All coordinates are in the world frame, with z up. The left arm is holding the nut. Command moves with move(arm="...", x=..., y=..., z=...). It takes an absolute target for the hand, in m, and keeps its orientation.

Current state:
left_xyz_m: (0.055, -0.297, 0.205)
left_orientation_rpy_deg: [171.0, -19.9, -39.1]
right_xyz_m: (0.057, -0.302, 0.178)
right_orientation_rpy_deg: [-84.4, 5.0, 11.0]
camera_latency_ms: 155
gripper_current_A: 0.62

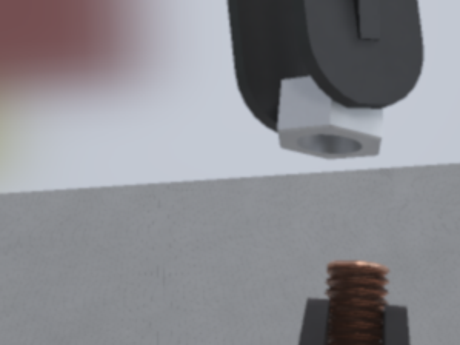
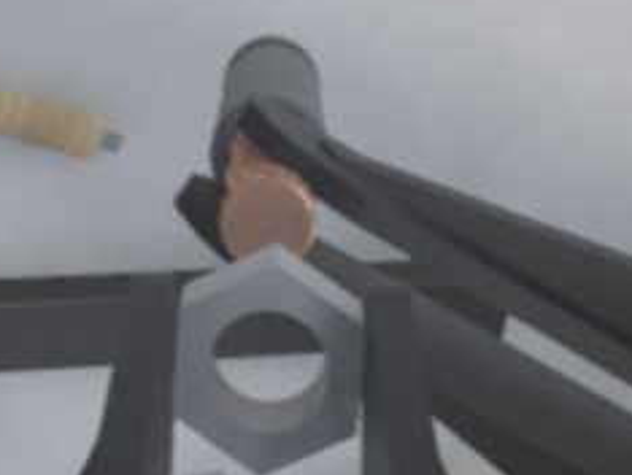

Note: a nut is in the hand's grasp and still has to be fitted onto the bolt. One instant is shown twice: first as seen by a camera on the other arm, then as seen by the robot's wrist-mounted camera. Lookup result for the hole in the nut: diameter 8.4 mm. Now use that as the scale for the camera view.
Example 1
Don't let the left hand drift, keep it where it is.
move(arm="left", x=0.055, y=-0.297, z=0.205)
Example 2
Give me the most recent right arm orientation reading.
[-84.4, 5.0, 11.0]
